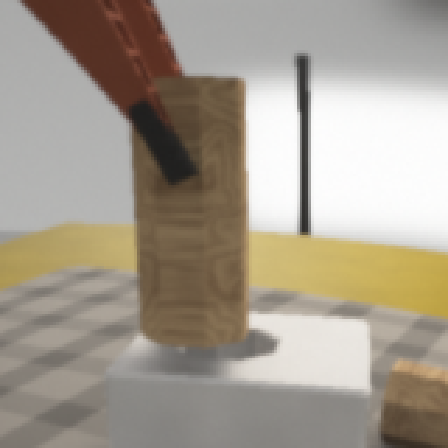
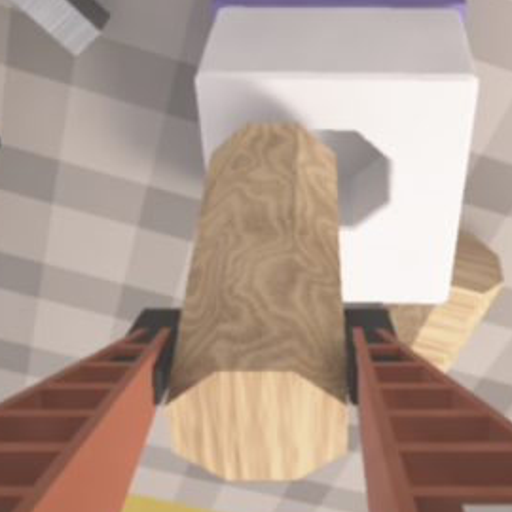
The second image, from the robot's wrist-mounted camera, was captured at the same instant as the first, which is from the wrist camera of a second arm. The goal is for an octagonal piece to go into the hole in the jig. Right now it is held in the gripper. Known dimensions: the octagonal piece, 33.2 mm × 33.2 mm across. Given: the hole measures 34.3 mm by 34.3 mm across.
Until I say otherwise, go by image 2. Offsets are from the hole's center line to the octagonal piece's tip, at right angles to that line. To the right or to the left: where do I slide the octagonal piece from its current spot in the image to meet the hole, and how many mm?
To the right, 15.6 mm
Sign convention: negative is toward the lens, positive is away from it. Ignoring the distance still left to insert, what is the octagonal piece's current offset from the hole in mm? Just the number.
-6.5
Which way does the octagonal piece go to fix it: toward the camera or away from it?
Away from the camera, 6.5 mm.
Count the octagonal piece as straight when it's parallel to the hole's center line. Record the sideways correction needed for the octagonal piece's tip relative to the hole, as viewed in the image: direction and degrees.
Right, 3°
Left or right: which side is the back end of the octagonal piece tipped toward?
Right
